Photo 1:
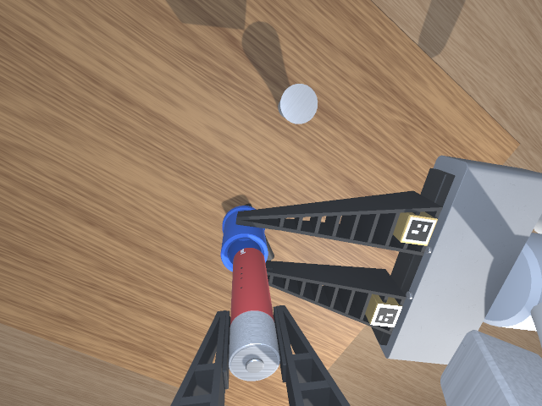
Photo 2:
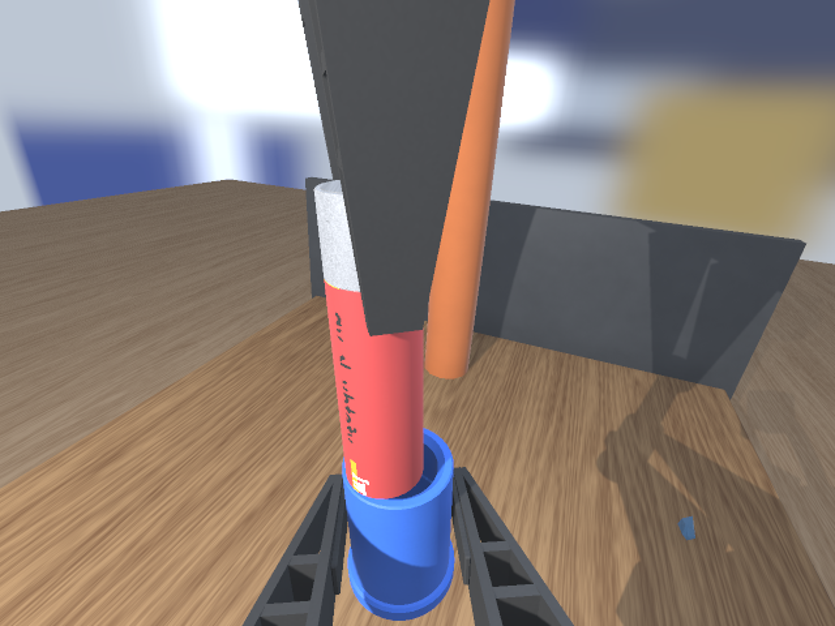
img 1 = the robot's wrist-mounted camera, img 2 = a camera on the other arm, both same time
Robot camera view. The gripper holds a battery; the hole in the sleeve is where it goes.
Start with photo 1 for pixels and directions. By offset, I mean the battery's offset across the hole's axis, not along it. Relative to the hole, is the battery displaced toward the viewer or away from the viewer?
Away from the viewer

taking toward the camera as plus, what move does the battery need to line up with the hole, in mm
+3.6 mm

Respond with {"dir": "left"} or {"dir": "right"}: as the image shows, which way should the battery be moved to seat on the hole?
{"dir": "left"}
